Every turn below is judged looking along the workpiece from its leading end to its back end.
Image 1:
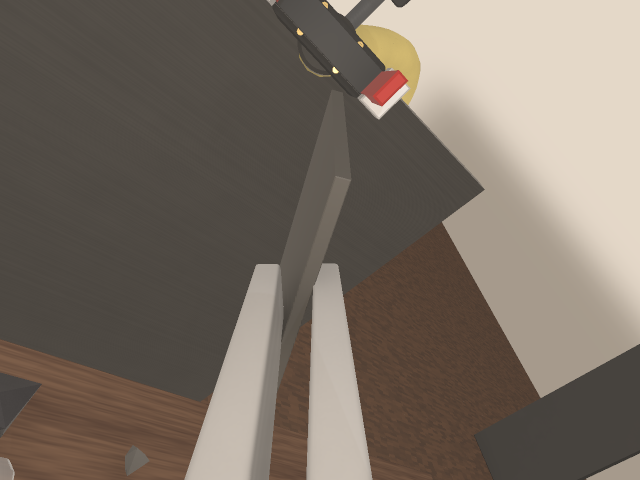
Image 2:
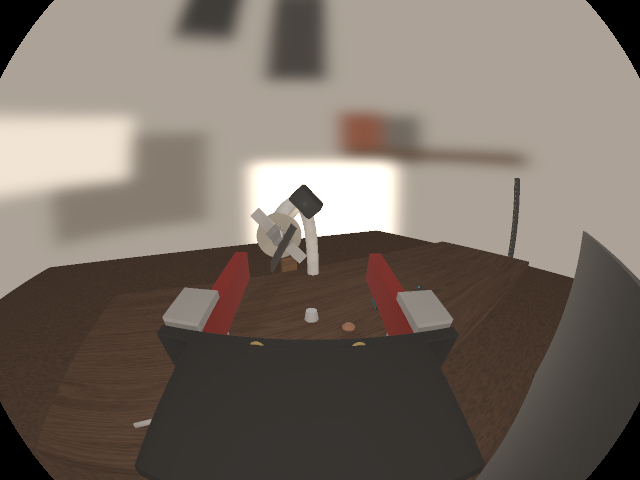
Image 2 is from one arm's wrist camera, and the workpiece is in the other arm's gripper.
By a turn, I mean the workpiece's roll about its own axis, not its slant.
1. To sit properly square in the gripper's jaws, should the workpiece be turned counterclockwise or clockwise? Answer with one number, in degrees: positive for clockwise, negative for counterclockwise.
17
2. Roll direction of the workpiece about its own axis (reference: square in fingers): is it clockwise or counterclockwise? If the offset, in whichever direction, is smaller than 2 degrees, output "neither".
counterclockwise
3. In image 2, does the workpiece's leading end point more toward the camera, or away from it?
toward
